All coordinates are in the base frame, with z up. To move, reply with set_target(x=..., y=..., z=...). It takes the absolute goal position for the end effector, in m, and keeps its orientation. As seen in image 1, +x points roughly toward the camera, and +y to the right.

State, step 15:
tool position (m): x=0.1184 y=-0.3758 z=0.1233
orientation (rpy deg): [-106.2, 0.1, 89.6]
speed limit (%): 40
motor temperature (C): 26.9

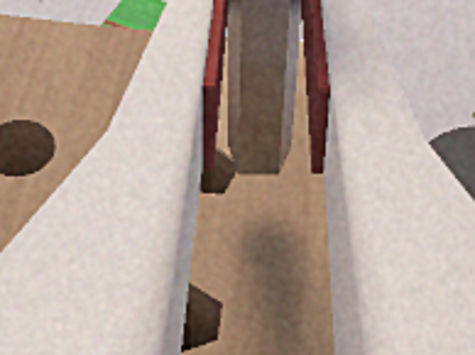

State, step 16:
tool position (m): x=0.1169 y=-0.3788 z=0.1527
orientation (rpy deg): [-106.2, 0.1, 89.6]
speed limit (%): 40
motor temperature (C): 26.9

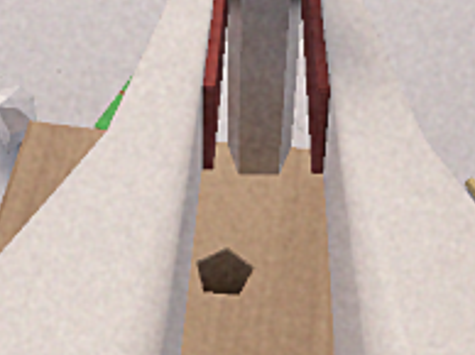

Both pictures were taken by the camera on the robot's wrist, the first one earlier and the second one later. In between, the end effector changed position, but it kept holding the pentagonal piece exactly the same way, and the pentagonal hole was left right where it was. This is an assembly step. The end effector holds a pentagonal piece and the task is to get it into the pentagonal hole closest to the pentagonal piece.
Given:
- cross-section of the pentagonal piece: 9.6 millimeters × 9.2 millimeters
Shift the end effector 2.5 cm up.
set_target(x=0.1169, y=-0.3788, z=0.1777)
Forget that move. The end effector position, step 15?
x=0.1184 y=-0.3758 z=0.1233
